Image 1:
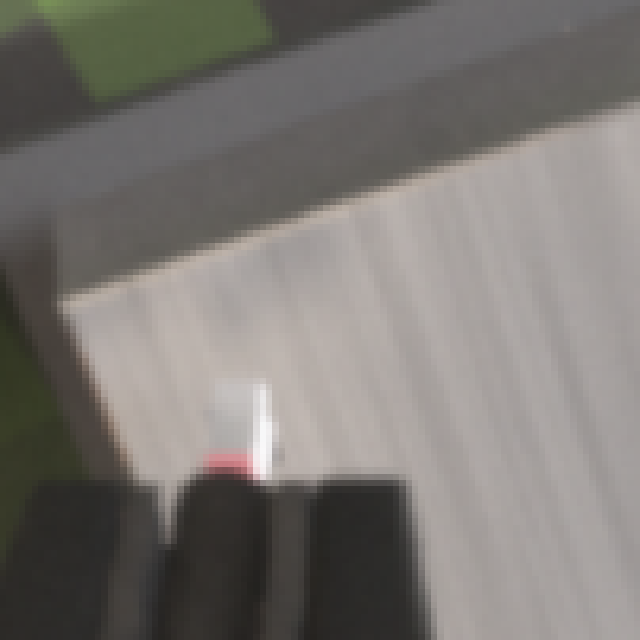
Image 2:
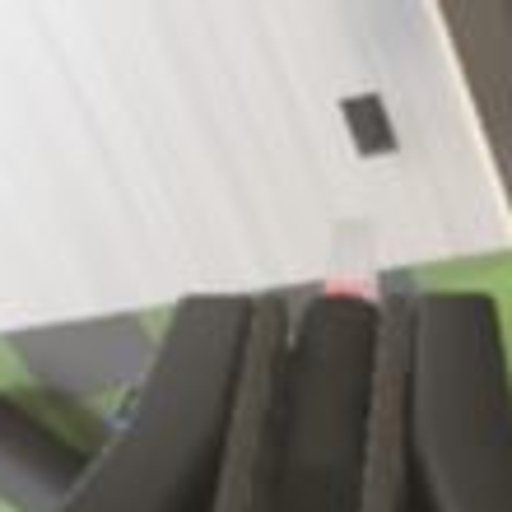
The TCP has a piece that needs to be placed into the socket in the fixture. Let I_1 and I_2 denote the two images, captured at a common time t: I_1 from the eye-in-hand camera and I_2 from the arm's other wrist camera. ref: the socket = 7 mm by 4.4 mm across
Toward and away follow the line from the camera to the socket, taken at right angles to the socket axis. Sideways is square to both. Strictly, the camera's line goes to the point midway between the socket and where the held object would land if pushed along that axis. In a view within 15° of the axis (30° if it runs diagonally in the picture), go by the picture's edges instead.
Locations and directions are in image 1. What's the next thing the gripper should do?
Tilt the piece's tail end 9 deg to the right, pivoting on its tip. Roll it 16 deg anticlockwise, as seen from its tail end. Shift the piece 8 mm further from the camera. Then guide it straight in.

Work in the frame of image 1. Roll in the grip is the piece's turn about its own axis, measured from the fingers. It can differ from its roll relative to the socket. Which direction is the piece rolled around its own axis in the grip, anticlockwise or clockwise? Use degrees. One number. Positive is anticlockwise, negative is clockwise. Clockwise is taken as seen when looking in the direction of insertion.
0
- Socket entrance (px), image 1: (244, 436)
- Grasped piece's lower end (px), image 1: (243, 413)
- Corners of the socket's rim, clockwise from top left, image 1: (206, 411), (255, 394), (281, 461), (233, 478)
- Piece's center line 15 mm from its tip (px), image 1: (230, 519)
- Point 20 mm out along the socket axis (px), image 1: (266, 561)
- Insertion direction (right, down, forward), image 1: [-0.16, -0.46, 0.88]
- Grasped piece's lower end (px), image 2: (356, 246)
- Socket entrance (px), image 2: (369, 125)
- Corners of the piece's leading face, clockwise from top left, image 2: (334, 217), (375, 217), (378, 274), (338, 274)
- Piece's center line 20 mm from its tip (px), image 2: (341, 367)
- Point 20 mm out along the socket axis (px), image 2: (321, 241)
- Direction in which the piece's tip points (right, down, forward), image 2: [-0.01, -0.51, 0.86]
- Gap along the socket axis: 10 mm
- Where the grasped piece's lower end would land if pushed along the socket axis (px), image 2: (377, 190)
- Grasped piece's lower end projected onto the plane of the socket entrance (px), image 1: (233, 357)
